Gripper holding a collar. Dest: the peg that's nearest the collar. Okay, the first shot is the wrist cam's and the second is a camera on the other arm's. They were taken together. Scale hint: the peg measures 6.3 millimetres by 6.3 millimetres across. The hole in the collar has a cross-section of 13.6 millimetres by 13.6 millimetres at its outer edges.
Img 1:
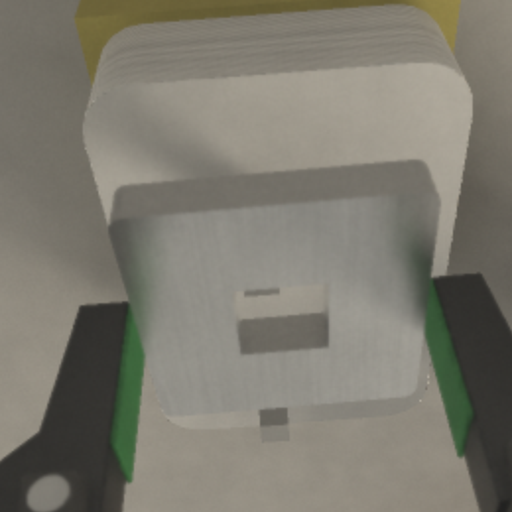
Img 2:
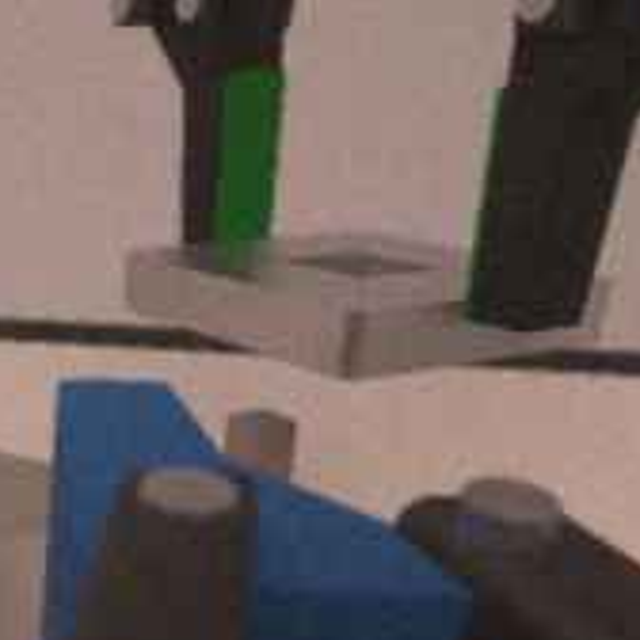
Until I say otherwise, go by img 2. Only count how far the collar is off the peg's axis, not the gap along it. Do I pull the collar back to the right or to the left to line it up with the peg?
left
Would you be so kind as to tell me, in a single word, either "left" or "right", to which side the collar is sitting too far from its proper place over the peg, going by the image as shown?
right
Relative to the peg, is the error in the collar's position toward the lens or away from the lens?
Away from the lens
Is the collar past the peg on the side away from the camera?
Yes
